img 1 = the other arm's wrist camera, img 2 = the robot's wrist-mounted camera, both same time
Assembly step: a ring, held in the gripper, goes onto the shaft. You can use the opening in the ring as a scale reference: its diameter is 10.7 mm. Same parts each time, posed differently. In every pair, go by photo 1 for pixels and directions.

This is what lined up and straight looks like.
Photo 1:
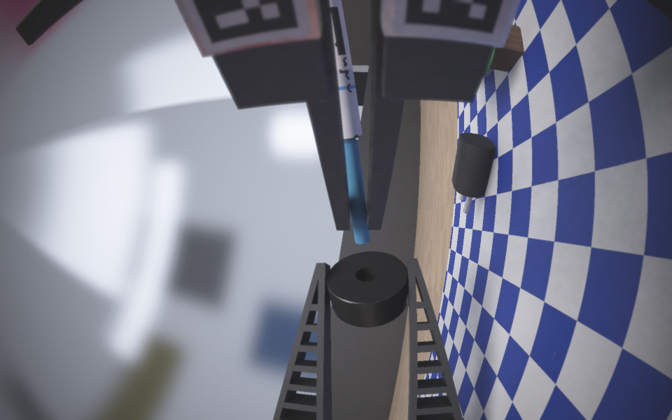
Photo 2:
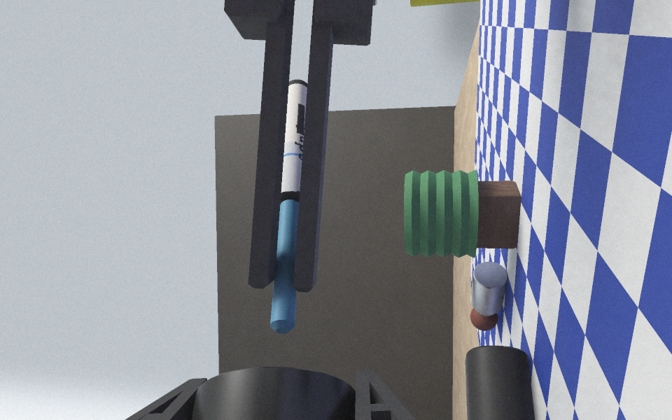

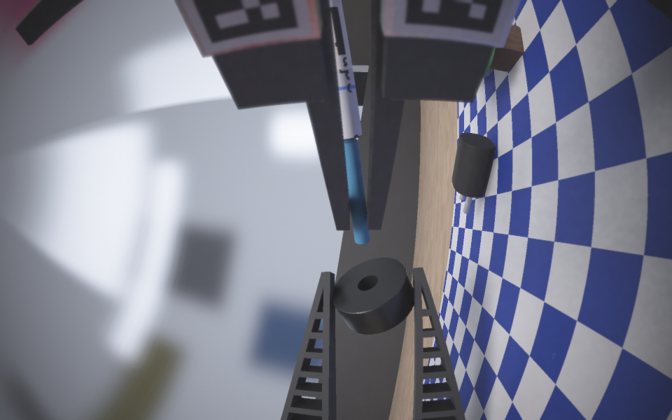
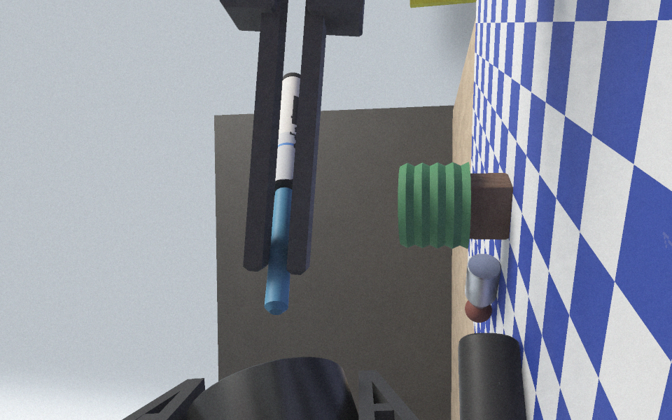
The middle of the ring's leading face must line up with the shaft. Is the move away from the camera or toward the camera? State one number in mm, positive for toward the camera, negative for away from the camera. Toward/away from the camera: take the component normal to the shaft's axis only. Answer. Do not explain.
0.2
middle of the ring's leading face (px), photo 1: (367, 282)
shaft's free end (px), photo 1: (362, 243)
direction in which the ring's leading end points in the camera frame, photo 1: [-0.42, -0.83, -0.35]
